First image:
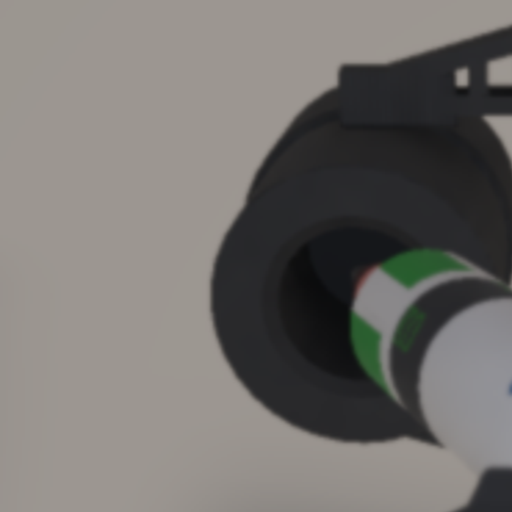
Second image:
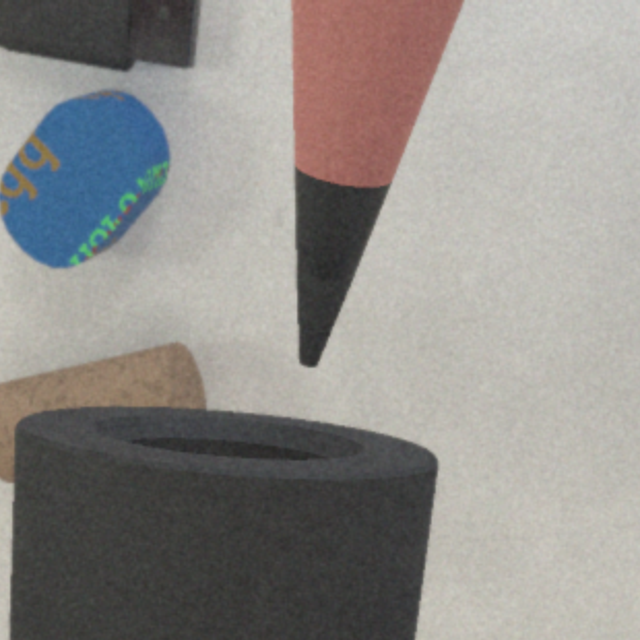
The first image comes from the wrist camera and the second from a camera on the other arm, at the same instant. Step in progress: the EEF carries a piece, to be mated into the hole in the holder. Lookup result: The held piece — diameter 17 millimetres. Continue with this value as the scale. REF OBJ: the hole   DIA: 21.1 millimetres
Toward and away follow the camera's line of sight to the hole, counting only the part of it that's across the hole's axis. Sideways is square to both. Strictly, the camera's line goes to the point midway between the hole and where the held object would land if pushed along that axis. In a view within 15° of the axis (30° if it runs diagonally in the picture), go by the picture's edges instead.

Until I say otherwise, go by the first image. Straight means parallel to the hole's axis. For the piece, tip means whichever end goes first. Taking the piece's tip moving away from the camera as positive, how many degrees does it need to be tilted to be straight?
-10.5°
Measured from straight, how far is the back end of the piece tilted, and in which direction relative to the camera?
10.5°, toward the camera
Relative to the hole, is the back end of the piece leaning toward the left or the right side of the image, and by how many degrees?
Toward the right side, 15.4 degrees
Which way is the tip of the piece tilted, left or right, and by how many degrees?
Left, 15.4 degrees
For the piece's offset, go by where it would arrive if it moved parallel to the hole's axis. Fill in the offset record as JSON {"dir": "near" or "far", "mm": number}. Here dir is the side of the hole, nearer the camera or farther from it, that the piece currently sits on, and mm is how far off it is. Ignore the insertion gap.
{"dir": "near", "mm": 6.5}
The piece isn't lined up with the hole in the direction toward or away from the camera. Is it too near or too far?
Too near
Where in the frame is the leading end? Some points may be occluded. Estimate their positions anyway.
[358, 273]
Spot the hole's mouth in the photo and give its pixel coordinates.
[357, 308]
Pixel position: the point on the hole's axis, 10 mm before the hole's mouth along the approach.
[349, 329]
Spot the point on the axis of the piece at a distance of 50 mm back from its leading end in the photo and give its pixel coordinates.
[465, 355]
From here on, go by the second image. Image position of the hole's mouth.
[228, 435]
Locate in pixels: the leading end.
[308, 363]
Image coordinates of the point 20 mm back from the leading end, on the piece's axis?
[352, 125]
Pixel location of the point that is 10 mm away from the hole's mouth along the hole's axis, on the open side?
[237, 321]
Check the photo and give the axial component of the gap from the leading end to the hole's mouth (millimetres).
7.0 mm
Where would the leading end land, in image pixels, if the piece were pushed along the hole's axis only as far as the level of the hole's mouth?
[300, 443]
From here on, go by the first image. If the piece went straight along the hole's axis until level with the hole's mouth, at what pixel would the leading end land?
[363, 260]
